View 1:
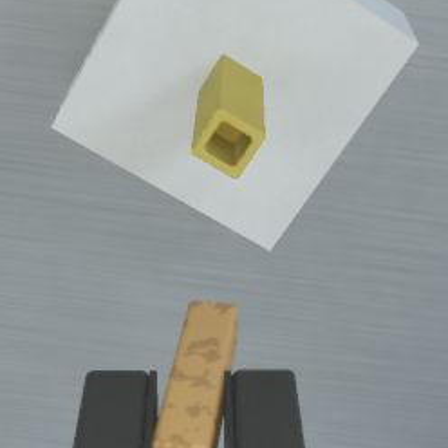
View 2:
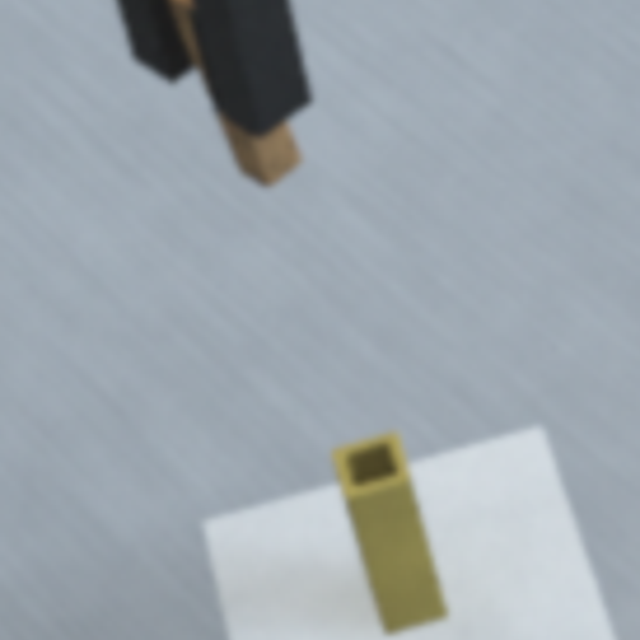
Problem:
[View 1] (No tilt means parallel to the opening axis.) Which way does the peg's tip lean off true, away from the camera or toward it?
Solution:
Toward

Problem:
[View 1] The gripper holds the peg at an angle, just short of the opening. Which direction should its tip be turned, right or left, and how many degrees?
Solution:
Left, 5.4 degrees

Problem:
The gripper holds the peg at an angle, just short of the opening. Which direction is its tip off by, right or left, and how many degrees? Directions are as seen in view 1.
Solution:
Right, 5.4 degrees

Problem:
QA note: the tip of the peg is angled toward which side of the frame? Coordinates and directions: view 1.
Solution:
Right

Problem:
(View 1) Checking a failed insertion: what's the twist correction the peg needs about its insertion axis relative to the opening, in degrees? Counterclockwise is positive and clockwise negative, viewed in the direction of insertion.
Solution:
-31.2°

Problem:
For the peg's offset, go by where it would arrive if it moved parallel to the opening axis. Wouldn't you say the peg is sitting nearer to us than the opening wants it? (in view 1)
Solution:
No

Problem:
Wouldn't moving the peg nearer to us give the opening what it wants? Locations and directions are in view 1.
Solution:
Yes

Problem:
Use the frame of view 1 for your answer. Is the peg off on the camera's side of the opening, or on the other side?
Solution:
the other side

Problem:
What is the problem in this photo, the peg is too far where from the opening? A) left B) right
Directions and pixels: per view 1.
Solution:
A

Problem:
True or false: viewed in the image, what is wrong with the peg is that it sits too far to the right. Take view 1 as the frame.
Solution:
False

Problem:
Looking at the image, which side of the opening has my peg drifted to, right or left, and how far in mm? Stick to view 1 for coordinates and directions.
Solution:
Left, 1.4 mm
